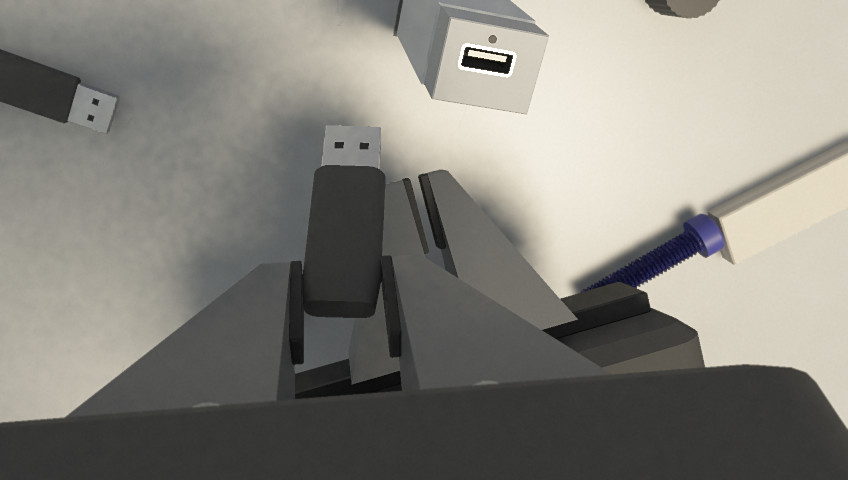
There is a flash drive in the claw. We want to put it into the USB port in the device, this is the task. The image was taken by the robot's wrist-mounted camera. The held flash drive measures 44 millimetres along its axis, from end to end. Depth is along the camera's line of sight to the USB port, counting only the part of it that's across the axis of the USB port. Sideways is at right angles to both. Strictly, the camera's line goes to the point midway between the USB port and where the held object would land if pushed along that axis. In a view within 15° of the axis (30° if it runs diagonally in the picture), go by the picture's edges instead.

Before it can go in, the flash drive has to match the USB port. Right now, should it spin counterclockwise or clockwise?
clockwise

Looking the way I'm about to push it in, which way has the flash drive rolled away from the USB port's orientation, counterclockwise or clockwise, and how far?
Counterclockwise, 12°.

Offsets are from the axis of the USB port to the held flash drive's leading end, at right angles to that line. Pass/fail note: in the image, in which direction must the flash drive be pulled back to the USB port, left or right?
Right

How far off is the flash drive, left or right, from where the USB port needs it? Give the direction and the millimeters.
34.6 mm left

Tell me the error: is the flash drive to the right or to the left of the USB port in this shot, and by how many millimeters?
To the left, 34.6 millimeters

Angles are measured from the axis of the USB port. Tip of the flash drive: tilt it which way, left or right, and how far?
19° to the left

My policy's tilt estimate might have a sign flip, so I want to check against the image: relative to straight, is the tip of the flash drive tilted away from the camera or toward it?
The tip is tilted toward the camera.

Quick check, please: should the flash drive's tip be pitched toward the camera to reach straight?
No
